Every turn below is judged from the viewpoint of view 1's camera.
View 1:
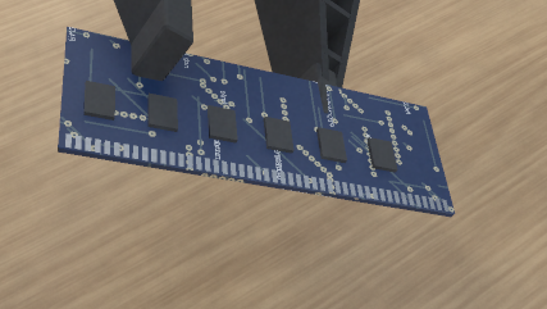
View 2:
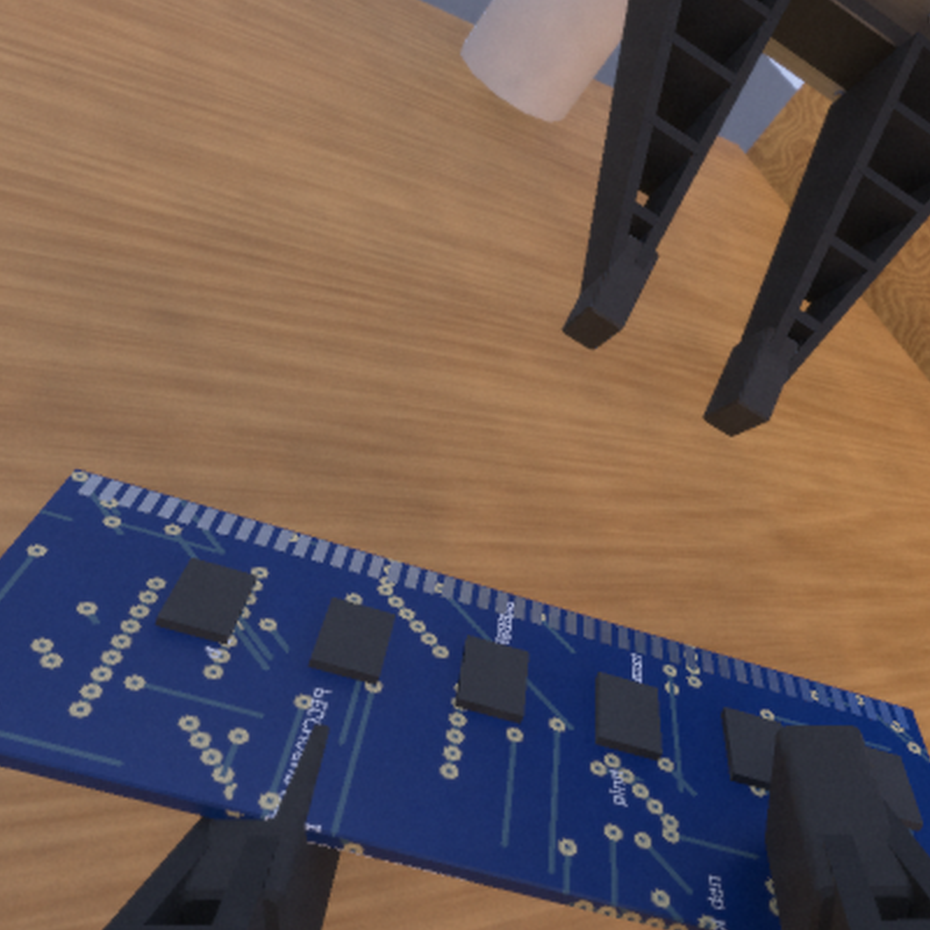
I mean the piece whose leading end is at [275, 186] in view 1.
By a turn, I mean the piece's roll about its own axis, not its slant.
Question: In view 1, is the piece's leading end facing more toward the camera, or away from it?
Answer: toward
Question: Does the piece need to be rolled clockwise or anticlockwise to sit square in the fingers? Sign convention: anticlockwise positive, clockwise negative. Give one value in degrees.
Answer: -18
